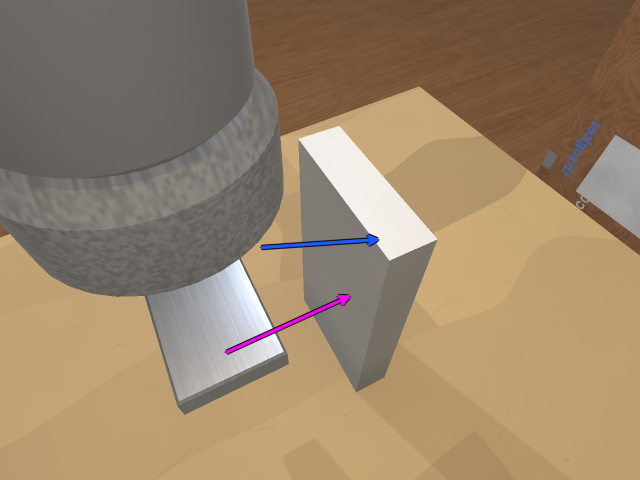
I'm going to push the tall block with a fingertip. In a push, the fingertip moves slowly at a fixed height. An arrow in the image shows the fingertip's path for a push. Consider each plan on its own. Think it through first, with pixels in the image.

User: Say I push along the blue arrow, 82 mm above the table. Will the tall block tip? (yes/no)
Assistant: Center of mass: (348, 279)
Path: (262, 247) to (376, 239)
The push is 82 mm up, and the edge of the base is 9 mm past the center of mass.
Tipping takes table friction over about 0.1, and most tables have more.
Answer: yes

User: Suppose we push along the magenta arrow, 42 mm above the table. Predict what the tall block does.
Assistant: Center of mass: (348, 279)
Path: (227, 352) to (347, 297)
The push is 42 mm up, and the edge of the base is 8 mm past the center of mass.
Tipping takes table friction over about 0.2, and most tables have more.
Answer: It starts to tip over.
